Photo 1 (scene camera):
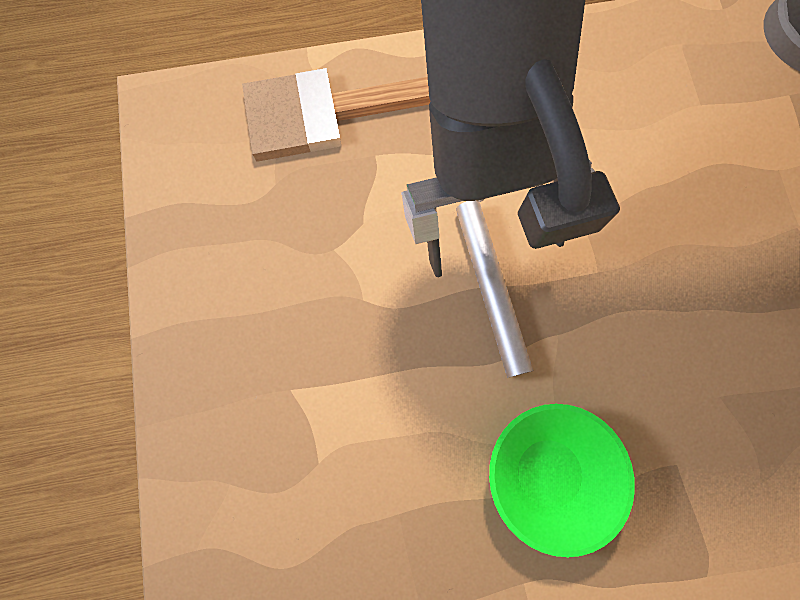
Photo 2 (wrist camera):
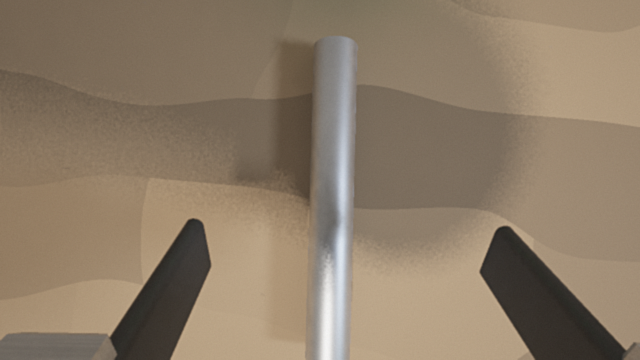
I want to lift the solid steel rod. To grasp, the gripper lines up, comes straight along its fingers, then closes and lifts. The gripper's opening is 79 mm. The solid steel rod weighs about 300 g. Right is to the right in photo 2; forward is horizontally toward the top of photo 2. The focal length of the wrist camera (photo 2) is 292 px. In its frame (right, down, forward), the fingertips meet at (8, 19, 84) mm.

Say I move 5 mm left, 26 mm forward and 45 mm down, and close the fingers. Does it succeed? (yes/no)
yes

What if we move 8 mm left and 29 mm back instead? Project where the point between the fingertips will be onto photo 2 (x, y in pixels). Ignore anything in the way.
(319, 348)

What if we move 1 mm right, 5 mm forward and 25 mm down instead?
(344, 219)

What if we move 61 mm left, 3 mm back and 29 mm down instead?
(180, 240)

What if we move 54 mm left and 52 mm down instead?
(217, 224)
